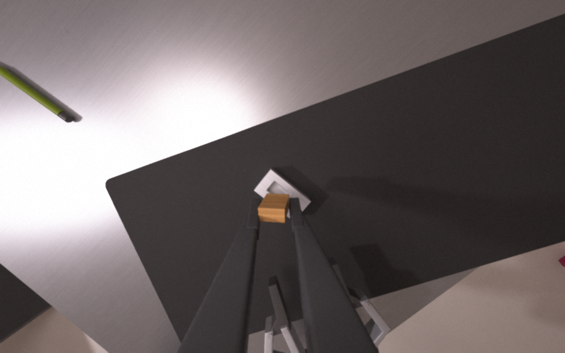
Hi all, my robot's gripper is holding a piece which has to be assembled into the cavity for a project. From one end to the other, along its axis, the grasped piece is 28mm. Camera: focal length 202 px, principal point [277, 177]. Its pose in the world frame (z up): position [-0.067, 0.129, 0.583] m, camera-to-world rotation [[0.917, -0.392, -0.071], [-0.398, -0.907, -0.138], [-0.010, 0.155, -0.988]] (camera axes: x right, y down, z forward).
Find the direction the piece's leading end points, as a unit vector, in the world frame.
[0.21, 0.07, -0.98]
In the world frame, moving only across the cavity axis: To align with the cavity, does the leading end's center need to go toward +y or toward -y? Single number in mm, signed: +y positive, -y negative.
-1
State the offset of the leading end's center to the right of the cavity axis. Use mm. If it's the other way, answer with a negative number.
0
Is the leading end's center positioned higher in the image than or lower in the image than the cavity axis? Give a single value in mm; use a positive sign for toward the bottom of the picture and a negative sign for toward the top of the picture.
-1
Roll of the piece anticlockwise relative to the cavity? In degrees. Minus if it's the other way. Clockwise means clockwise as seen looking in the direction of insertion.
40
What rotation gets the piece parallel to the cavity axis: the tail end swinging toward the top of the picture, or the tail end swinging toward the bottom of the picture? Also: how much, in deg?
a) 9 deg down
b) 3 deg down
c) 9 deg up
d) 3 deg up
c
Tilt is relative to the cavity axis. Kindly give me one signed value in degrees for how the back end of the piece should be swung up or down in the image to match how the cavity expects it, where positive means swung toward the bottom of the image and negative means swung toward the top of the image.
-9°
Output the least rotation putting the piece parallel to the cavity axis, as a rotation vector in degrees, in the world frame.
[-4, 12, 0]
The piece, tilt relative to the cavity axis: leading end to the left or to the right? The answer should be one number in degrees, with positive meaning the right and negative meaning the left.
9
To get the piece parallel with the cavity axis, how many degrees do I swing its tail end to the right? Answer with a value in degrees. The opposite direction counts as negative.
9
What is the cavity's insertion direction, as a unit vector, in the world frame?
[0.00, 0.00, -1.00]
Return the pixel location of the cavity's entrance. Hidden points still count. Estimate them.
[278, 192]
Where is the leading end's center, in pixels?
[278, 199]
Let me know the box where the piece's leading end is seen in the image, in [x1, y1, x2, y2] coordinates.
[266, 193, 289, 205]
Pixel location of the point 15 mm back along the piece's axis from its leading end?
[274, 207]
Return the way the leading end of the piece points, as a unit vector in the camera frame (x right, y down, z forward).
[0.17, -0.30, 0.94]
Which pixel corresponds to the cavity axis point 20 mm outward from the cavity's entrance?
[278, 197]
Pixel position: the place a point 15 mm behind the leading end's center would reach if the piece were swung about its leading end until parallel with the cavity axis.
[278, 204]
